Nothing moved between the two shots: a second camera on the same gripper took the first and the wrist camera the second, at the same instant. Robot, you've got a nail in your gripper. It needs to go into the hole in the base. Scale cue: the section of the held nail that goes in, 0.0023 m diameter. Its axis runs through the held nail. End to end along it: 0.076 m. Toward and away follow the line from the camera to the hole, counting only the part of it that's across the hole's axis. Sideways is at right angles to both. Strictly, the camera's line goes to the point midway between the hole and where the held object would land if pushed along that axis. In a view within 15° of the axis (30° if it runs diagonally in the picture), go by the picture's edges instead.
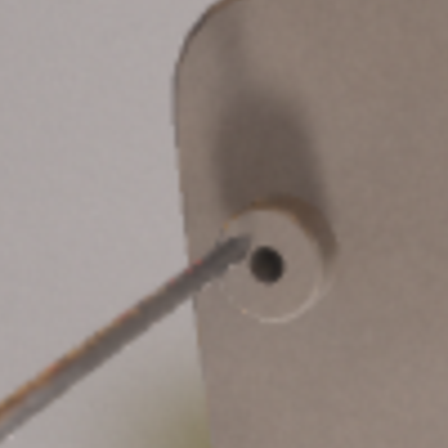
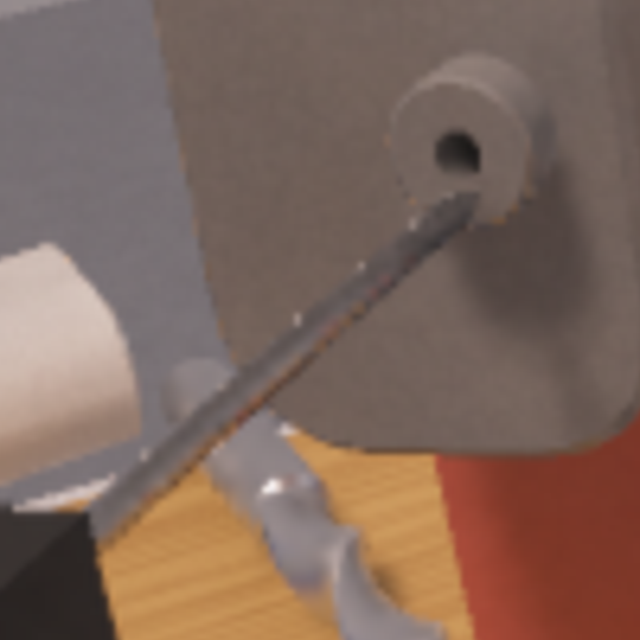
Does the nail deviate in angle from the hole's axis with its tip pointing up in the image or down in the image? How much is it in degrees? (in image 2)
Down, 1 degree

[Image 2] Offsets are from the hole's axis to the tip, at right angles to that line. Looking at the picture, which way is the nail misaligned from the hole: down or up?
Down

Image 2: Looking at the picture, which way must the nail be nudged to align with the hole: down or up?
Up

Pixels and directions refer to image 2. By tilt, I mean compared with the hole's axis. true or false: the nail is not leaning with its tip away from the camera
false
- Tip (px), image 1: [252, 237]
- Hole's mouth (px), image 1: [266, 264]
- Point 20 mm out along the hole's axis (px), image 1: [167, 332]
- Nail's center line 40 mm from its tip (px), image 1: [12, 412]
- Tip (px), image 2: [477, 192]
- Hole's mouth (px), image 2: [457, 155]
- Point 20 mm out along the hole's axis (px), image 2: [317, 280]
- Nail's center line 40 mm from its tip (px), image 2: [183, 448]
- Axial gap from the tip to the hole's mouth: 0.02 cm
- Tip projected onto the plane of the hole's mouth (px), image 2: [478, 191]
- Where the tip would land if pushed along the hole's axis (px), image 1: [252, 237]
